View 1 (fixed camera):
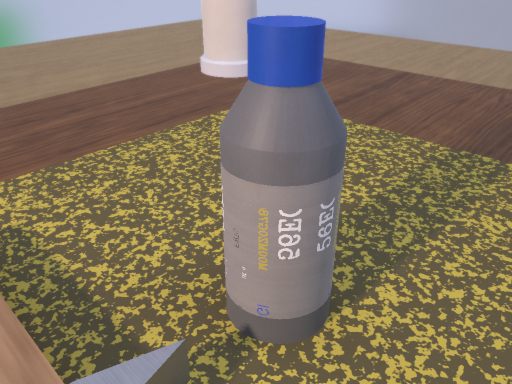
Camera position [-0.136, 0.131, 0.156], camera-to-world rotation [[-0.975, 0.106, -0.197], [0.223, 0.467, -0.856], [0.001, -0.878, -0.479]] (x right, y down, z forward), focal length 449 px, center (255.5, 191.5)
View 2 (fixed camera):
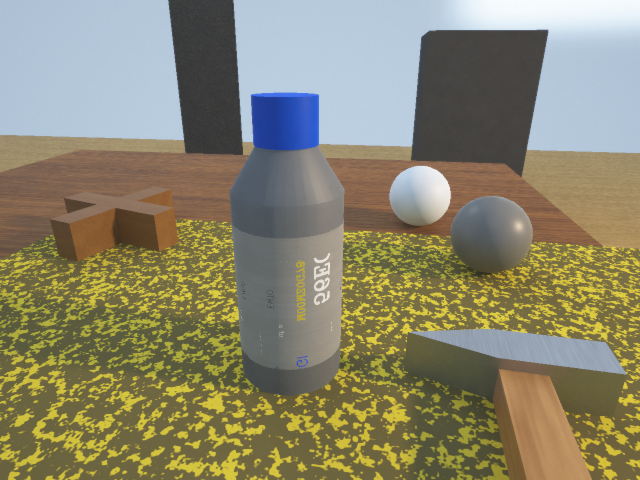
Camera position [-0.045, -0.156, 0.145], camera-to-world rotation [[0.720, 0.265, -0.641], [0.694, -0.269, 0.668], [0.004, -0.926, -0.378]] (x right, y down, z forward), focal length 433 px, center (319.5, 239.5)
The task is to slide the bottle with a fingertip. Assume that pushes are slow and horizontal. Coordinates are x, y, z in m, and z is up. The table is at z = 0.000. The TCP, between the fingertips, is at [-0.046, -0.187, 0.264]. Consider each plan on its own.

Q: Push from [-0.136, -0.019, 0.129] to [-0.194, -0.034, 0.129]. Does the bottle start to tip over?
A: Yes.

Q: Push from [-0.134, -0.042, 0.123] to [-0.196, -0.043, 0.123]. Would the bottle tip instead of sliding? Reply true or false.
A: true

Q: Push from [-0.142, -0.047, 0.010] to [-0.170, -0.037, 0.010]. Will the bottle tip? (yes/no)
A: no
